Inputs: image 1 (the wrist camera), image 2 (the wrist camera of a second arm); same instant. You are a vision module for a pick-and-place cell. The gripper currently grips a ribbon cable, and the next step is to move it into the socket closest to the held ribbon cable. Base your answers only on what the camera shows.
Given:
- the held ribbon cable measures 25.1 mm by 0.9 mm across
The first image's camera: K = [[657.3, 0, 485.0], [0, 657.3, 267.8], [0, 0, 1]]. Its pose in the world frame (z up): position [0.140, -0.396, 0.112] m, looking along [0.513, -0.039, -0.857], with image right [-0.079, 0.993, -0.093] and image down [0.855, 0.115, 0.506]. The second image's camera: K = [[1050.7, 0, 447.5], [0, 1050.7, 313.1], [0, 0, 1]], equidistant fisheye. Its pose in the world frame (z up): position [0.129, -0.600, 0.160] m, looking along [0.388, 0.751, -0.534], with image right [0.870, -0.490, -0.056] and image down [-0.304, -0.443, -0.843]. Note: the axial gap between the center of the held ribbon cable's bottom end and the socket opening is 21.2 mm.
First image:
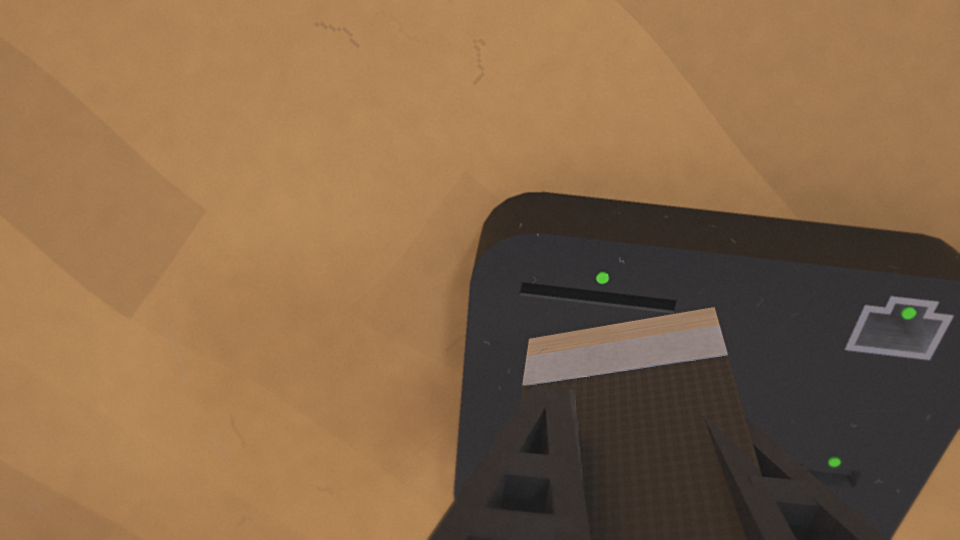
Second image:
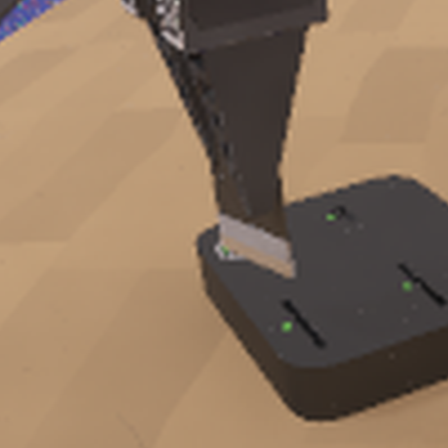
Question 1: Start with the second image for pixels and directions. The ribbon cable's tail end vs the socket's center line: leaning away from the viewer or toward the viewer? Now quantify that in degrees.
toward, 3 degrees

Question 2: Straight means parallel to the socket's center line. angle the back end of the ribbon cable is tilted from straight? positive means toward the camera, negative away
+3°

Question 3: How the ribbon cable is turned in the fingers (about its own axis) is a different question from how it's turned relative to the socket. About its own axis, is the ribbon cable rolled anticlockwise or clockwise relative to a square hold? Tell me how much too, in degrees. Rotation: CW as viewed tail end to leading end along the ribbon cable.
anticlockwise, 22 degrees

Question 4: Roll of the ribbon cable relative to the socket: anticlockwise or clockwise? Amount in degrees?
anticlockwise, 22 degrees

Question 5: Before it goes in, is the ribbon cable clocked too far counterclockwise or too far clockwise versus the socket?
counterclockwise

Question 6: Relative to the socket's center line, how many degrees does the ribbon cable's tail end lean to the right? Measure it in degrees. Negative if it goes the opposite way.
+1

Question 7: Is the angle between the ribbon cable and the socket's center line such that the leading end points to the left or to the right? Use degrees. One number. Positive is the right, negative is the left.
-1

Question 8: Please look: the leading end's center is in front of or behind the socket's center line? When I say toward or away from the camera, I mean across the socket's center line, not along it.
in front
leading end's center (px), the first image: (618, 326)
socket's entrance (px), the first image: (598, 297)
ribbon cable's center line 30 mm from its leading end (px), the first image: (628, 505)
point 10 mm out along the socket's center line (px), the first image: (601, 332)
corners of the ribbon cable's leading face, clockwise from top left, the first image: (530, 338), (713, 307), (714, 313), (531, 344)
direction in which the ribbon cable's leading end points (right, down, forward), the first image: [0.14, -0.50, 0.85]
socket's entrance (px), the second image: (302, 322)
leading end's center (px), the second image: (257, 261)
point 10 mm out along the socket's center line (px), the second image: (297, 289)
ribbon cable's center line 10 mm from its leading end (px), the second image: (252, 226)
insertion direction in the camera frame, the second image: [0.06, 0.84, 0.53]
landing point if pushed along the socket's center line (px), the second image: (269, 333)
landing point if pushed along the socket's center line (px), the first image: (608, 250)

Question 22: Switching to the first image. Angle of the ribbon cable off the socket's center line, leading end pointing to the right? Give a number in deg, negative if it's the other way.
+3

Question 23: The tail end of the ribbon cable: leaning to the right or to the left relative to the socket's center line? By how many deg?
left, 3 degrees
